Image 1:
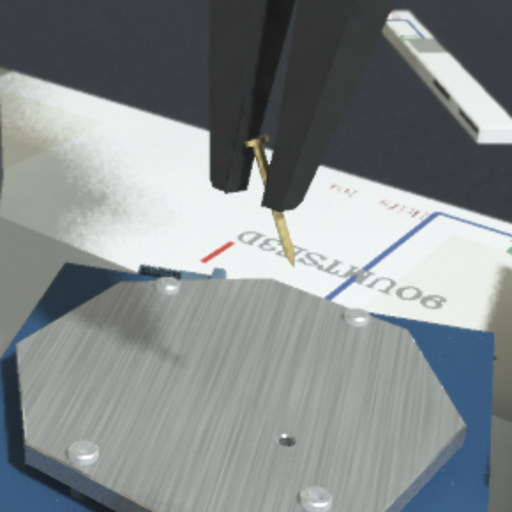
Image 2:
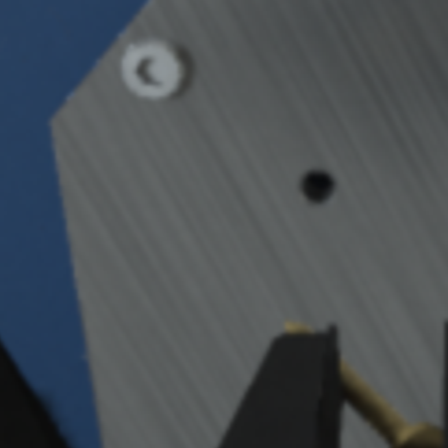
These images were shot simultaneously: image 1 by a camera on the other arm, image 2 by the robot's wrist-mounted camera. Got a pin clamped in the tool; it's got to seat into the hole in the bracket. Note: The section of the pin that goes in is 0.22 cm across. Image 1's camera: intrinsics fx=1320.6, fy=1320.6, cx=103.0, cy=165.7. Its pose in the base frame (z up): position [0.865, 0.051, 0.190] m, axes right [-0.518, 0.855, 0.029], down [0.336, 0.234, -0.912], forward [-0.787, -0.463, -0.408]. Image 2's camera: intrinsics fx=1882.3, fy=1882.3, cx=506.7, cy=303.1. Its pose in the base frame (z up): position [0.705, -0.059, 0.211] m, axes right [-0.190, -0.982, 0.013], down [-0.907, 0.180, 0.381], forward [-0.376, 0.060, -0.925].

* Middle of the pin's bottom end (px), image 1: x=293, y=267
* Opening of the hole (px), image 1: x=286, y=440
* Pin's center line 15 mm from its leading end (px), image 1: x=272, y=194
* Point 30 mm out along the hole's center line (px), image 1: x=299, y=315
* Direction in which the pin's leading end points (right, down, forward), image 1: [0.29, 0.95, 0.07]
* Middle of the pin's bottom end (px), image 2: x=286, y=321
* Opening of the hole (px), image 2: x=318, y=188
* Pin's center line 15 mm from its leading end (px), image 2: x=359, y=394
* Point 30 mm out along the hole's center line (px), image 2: x=291, y=298
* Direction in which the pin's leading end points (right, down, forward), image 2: [-0.47, -0.36, 0.81]
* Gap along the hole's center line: 42 mm
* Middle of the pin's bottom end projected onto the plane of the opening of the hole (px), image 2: x=324, y=164
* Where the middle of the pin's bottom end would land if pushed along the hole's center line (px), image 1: x=276, y=443
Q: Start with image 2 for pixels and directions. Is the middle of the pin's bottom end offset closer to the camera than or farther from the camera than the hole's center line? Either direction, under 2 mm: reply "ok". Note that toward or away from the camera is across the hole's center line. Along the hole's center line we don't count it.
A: Closer
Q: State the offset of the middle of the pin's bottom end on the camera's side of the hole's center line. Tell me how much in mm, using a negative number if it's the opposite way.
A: +3
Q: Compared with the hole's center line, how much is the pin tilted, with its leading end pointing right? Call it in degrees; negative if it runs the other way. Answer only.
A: -26
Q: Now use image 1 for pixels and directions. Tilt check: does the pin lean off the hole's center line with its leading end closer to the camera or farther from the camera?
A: Closer
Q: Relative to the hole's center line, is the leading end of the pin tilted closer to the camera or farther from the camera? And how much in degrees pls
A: 16° closer
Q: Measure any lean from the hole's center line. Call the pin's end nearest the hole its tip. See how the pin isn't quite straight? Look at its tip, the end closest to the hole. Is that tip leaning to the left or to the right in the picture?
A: Right
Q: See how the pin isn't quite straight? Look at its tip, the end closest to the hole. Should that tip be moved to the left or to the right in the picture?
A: Left
